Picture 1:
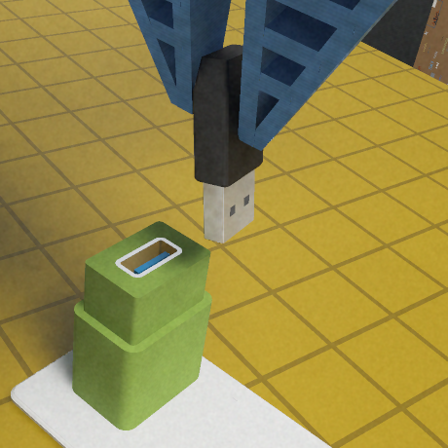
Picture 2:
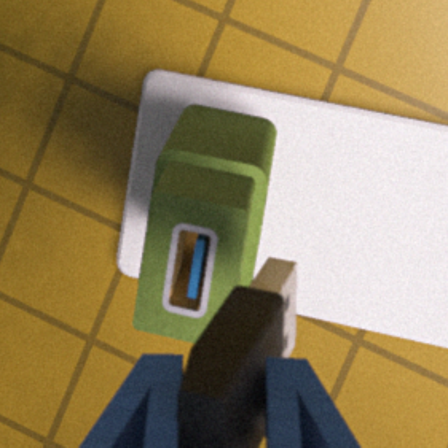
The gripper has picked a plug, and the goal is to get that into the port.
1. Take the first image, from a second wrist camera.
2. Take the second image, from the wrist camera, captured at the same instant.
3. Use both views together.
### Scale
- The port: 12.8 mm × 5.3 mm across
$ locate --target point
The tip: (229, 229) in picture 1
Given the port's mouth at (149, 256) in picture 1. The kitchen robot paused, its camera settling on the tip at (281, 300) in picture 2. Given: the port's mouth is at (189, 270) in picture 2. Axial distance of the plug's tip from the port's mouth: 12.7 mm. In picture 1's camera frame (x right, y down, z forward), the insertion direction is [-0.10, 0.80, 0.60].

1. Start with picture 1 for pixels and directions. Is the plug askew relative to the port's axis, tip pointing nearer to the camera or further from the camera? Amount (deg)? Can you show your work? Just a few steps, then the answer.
If it were straight, the plug would be seen about 55° from end-on
It's seen about 63° from end-on
Its tail end leans 63 - 55 = 8° further from the camera, so its tip points nearer to the camera
Answer: 8 degrees nearer
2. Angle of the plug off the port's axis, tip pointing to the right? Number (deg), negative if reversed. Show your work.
Tip at (229, 229)
30 mm back along its center line: (229, 76)
If it were straight, that would be at (255, 86)
The difference has a component of 25.6 px to the left
At about 5.79 px/mm, that's 25.6 / 5.79 = 4.4 mm
Its tail end leans asin(4.4 / 30) = 8° that way, so its tip points to the right
Answer: +8
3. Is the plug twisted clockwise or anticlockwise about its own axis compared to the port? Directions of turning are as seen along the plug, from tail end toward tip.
Anticlockwise
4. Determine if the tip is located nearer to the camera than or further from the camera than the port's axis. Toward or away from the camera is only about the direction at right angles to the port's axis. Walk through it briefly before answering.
Picture 1: tip at (229, 229), port at (149, 256)
Picture 2: tip at (281, 300), port at (189, 270)
Let g be the gap along the axis, d the offset away from picture 1's camera, and s the offset to the right in picture 1
s ≈ 15.3 mm
In picture 1 it looks 6.9 mm out along the axis: 0.79 g + 0.61 d - 0.04 s = 6.9
In picture 2 it looks -0.7 mm out along the axis: 0.48 g - 0.61 d - 0.62 s = -0.7
Solving: g = 12.8 mm, d = -4.3 mm
Answer: Nearer
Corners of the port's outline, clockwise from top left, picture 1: (118, 263), (160, 239), (178, 250), (137, 275)
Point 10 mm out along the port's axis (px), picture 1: (153, 217)
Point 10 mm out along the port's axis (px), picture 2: (178, 304)
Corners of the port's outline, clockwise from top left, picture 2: (179, 228), (211, 235), (199, 312), (167, 305)
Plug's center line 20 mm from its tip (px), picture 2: (239, 374)
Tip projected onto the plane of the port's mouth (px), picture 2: (286, 256)
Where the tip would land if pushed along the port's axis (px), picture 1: (220, 279)
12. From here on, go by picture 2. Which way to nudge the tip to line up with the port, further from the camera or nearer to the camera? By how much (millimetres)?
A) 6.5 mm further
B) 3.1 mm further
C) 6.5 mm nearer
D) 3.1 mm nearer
A
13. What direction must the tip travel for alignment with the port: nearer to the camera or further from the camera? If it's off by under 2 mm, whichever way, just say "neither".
Further
